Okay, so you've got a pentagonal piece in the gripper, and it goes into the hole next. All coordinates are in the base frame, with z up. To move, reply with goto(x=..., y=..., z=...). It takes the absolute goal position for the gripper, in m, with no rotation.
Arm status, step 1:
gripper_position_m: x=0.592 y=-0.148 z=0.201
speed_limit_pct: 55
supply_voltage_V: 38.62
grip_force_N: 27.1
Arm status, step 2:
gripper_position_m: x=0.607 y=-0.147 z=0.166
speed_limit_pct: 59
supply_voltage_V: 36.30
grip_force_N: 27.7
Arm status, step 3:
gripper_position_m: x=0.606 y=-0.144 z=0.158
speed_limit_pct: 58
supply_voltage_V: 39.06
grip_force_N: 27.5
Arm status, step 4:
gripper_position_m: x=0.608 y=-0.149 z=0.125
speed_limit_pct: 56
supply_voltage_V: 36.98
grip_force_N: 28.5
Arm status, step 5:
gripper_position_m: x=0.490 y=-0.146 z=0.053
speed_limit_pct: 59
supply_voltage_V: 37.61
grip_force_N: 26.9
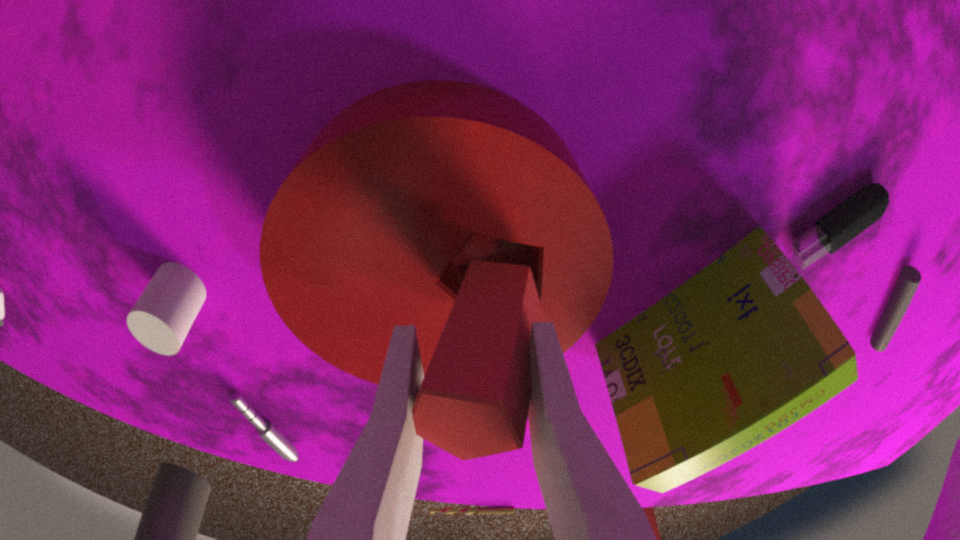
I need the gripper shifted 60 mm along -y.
goto(x=0.490, y=-0.206, z=0.053)
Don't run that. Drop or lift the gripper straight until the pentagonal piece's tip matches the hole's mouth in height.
goto(x=0.490, y=-0.146, z=0.050)
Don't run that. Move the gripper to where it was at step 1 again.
goto(x=0.592, y=-0.148, z=0.201)
